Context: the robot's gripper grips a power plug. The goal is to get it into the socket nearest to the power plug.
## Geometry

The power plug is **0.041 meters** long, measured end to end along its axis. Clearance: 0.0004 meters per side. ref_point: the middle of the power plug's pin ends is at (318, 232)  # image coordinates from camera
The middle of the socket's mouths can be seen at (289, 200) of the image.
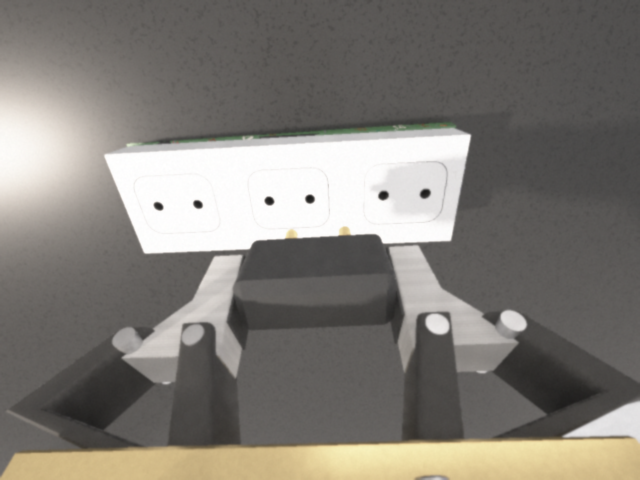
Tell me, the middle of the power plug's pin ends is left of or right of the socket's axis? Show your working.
Leading end at (318, 232), socket at (289, 200)
Gap along the axis ≈ 33.7 mm
Pushed straight in, it lands at (319, 198)
Its miss has a component of 29.1 px right
Scale that way ≈ 2.16 px/mm
Offset = 29.1 / 2.16 = 13.5 mm
Answer: Right

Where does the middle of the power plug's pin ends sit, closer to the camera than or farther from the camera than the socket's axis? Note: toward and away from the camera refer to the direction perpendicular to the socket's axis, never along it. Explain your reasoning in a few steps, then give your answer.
Leading end at (318, 232), socket at (289, 200)
Gap along the axis ≈ 33.7 mm
Pushed straight in, it lands at (319, 198)
Its miss has a component of 6.6 px closer to the camera
Scale that way ≈ 2.02 px/mm
Offset = 6.6 / 2.02 = 3.3 mm
Answer: Closer
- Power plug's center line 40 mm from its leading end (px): (315, 309)
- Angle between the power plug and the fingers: 16°
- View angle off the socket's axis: 22°
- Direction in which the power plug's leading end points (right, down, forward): [0.01, -0.49, 0.87]
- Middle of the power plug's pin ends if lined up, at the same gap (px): (280, 234)
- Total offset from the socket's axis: 13.9 mm
